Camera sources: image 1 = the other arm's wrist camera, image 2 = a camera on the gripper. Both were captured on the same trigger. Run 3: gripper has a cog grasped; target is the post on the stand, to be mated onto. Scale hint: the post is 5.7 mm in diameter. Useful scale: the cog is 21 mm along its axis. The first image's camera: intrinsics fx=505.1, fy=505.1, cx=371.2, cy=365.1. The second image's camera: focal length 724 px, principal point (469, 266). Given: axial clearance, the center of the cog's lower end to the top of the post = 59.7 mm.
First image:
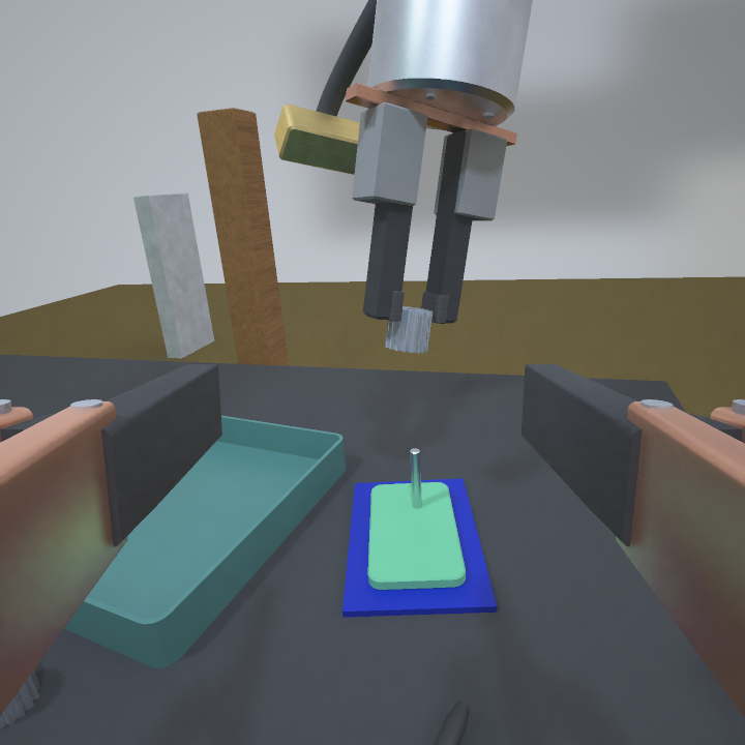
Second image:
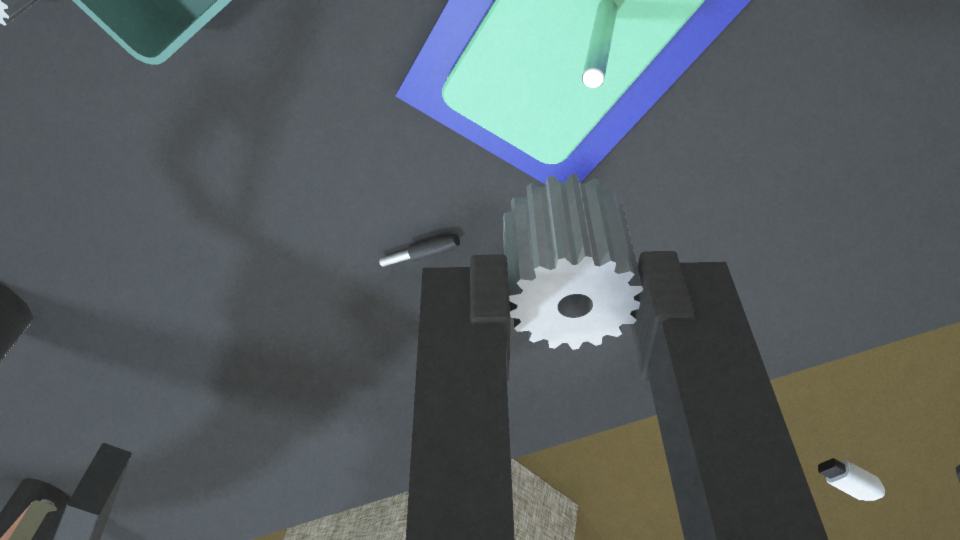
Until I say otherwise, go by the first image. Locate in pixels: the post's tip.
(414, 450)

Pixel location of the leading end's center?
(406, 348)

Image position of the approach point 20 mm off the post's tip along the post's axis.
(413, 418)

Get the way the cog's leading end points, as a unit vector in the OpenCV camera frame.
[-0.12, 0.97, 0.20]

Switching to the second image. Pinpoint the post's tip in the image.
(593, 78)

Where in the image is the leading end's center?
(563, 222)

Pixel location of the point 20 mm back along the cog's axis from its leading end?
(574, 299)

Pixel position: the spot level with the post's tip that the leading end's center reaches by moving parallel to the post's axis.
(596, 60)

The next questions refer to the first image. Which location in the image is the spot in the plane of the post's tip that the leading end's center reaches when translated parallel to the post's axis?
(410, 446)

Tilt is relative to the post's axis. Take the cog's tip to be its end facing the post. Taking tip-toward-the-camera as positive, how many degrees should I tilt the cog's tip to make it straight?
-9 degrees

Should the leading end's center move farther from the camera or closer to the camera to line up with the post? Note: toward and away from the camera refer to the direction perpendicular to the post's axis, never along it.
closer

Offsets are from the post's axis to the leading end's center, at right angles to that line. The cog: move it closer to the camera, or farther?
Closer

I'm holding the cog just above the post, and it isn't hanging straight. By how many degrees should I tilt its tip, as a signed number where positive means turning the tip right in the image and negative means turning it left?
10°

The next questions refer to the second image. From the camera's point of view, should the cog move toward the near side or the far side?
Toward the far side.

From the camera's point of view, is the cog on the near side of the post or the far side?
The near side.
